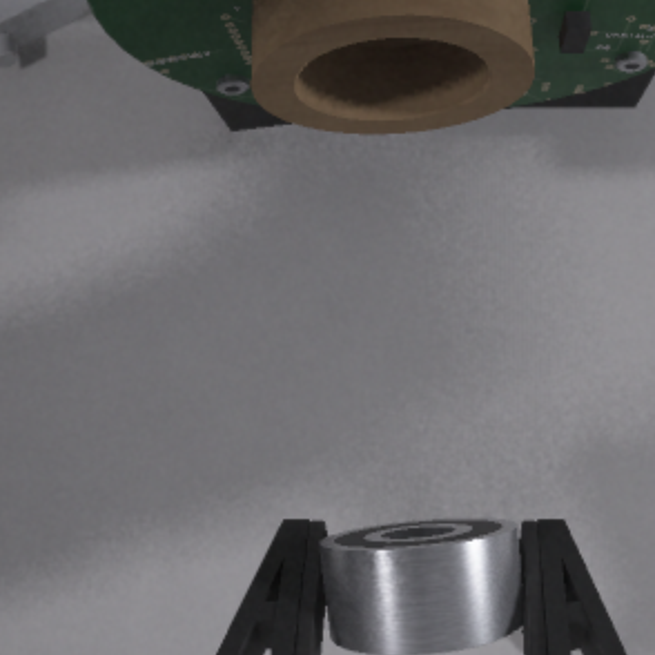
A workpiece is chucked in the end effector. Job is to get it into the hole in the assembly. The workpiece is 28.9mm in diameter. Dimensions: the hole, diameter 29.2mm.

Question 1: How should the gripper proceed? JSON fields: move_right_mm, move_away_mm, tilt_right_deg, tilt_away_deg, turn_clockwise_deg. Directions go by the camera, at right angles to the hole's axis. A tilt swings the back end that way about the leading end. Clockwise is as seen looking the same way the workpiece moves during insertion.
{"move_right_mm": 0.0, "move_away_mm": 0.2, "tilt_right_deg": -1, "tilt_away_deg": -1, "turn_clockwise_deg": 0}
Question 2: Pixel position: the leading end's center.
[418, 532]
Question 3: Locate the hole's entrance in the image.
[393, 83]
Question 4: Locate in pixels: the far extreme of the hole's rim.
[394, 119]
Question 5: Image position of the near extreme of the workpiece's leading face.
[419, 547]
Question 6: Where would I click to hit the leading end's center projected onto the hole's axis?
[418, 532]
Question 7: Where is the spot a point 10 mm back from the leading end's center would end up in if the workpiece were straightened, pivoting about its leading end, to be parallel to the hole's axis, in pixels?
[423, 600]
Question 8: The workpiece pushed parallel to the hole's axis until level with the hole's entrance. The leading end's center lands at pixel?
[393, 83]
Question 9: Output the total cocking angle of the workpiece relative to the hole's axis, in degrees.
2°
